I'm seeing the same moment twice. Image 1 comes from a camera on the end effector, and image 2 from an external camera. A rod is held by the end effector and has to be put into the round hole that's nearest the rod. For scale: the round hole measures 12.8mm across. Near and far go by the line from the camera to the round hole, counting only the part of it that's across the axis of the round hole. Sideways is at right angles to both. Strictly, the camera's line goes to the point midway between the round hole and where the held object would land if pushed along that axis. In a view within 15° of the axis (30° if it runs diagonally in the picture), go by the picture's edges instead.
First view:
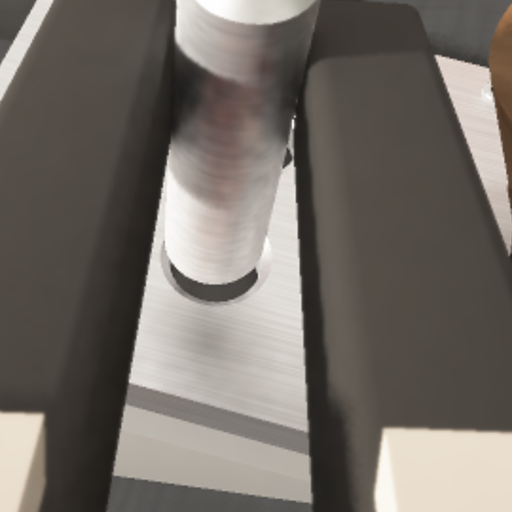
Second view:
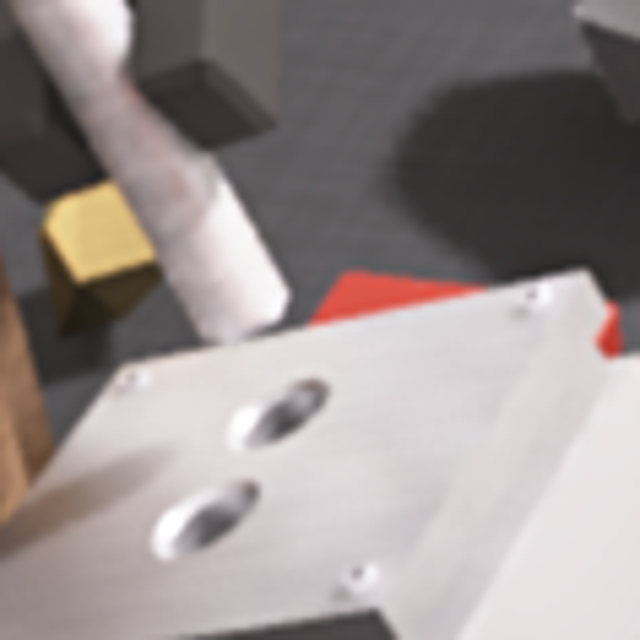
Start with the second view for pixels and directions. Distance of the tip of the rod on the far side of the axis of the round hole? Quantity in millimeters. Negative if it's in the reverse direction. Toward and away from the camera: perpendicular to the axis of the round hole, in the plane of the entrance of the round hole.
4
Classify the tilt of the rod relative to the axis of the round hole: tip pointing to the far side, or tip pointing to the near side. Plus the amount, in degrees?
5.4° to the near side
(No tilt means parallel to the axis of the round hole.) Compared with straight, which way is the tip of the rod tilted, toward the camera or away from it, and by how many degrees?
Toward the camera, 5.4°
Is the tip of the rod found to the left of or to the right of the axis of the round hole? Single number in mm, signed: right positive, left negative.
3
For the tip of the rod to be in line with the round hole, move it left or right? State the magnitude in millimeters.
3 mm left
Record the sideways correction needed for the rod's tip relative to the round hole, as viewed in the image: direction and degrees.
Right, 2.1°
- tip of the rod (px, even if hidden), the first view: (214, 243)
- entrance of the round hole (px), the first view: (216, 255)
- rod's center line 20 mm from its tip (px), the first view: (225, 165)
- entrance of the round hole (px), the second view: (279, 414)
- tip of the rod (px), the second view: (250, 324)
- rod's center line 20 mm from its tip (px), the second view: (178, 198)
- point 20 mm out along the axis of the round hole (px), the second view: (205, 296)
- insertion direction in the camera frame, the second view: [0.40, 0.80, 0.45]
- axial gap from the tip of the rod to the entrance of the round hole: 12 mm
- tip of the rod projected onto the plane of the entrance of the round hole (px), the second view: (292, 391)
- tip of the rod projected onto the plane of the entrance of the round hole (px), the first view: (209, 288)
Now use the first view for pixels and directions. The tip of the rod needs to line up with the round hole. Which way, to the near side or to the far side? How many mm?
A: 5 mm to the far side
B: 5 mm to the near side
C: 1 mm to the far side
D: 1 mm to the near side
A
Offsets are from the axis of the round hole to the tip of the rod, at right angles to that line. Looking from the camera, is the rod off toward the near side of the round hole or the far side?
Near side
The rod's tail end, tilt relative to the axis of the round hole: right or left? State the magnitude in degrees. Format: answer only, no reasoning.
1.0° right
